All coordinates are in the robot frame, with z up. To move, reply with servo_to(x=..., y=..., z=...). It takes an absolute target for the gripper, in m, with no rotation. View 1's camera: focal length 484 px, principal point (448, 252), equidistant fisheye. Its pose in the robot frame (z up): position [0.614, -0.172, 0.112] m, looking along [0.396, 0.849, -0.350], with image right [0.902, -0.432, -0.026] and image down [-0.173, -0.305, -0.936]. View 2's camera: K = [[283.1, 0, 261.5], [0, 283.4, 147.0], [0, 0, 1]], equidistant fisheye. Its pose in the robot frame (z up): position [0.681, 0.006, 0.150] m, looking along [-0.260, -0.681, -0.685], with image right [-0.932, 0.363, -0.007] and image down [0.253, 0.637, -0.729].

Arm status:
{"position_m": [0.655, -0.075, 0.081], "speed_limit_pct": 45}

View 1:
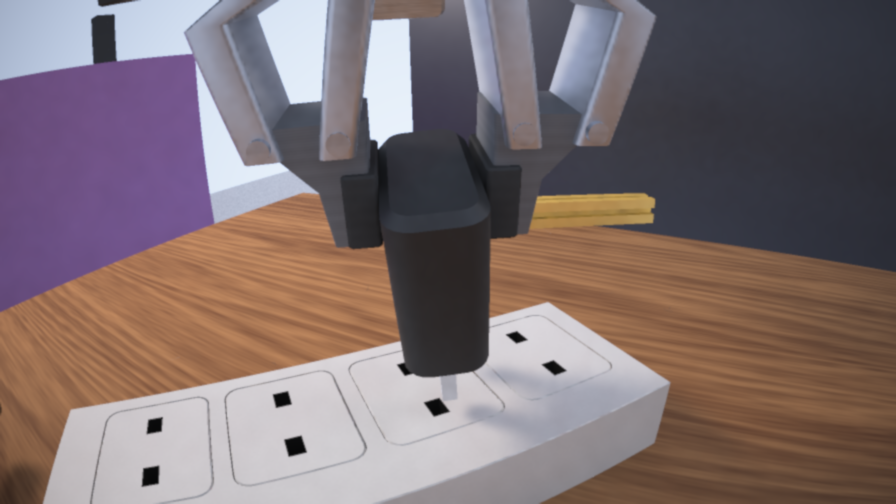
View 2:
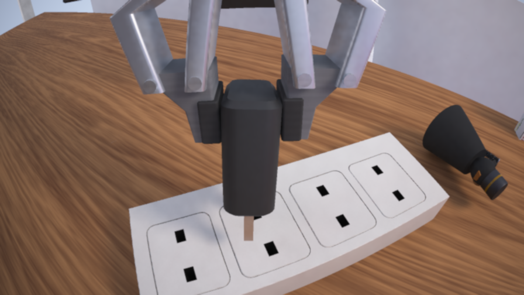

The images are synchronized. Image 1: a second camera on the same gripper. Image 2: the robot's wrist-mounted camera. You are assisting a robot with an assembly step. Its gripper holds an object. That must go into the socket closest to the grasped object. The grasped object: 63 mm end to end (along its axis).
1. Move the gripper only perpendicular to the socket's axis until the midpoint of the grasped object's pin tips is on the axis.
servo_to(x=0.649, y=-0.072, z=0.081)
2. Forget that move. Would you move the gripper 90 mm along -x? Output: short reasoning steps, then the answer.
Now at [0.655, -0.075, 0.081]
Move by [-0.090, 0.000, 0.000]
x: 0.655 - 0.090 = 0.565
y: -0.075 + 0.000 = -0.075
z: 0.081 + 0.000 = 0.081
Answer: servo_to(x=0.565, y=-0.075, z=0.081)
